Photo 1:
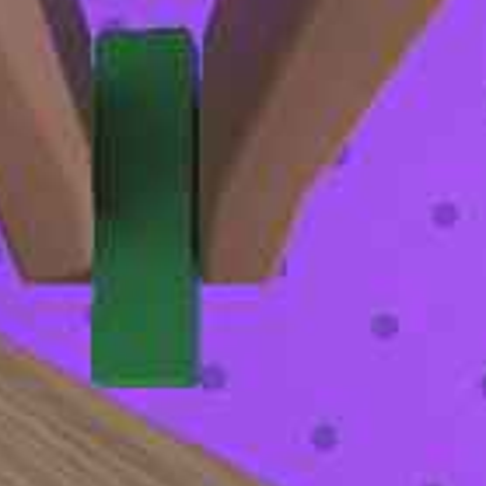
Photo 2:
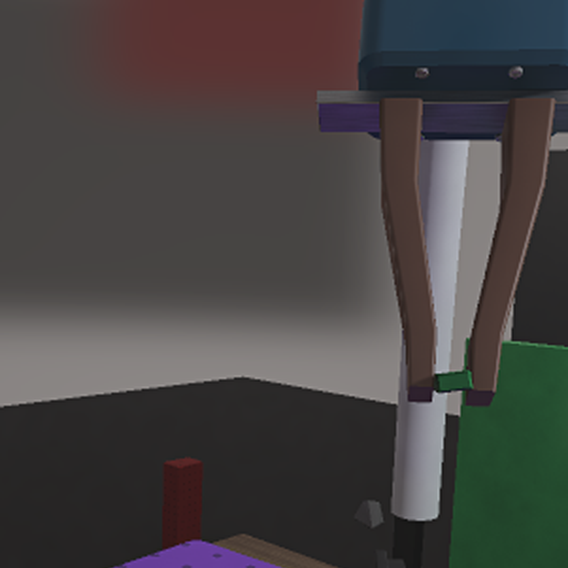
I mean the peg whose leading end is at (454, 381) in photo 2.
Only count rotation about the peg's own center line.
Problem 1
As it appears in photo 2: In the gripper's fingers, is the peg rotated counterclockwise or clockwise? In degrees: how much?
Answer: Counterclockwise, 11.6°
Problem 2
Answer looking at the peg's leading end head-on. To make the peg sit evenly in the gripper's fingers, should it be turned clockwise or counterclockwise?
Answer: Clockwise
